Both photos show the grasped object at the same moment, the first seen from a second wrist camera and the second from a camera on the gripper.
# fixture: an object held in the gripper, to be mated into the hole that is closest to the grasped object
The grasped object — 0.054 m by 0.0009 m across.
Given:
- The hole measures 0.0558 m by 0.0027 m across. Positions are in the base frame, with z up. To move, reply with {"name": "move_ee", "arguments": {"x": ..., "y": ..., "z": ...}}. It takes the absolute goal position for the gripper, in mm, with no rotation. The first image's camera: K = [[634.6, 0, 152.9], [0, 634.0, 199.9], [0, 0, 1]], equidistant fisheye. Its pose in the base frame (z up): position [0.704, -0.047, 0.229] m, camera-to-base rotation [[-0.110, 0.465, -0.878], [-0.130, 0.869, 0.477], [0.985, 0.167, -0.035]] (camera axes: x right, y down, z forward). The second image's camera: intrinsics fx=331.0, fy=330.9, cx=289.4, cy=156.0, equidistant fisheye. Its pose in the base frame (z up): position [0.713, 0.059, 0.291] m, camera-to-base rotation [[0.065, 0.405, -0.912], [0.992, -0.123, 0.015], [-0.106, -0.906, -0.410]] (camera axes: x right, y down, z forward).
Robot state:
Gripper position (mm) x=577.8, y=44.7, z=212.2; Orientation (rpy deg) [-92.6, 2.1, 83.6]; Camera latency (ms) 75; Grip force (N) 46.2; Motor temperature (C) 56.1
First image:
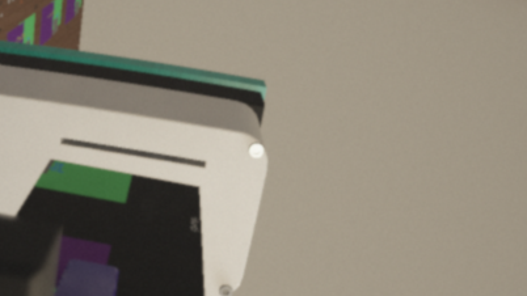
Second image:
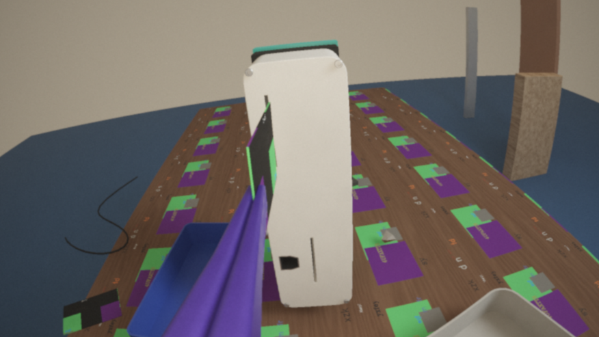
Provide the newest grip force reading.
46.2 N
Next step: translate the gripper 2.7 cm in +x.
{"name": "move_ee", "arguments": {"x": 604.8, "y": 44.7, "z": 212.2}}
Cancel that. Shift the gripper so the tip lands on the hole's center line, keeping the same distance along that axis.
{"name": "move_ee", "arguments": {"x": 577.5, "y": 41.7, "z": 212.5}}
